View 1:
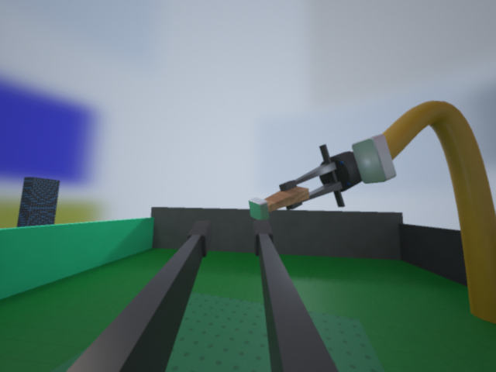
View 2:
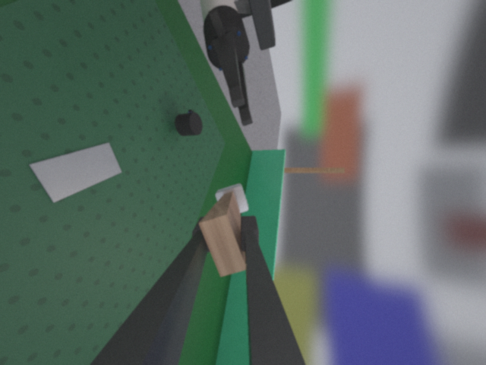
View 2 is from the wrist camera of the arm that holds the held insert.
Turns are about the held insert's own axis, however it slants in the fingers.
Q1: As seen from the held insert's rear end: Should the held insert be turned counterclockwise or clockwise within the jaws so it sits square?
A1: clockwise

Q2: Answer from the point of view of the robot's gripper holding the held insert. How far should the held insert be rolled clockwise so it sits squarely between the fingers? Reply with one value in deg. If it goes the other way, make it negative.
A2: 17

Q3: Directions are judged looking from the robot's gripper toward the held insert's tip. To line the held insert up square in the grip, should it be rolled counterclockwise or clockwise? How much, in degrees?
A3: 17° clockwise

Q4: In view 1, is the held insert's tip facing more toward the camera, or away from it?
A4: toward

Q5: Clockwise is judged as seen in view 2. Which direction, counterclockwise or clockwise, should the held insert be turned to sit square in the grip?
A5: clockwise
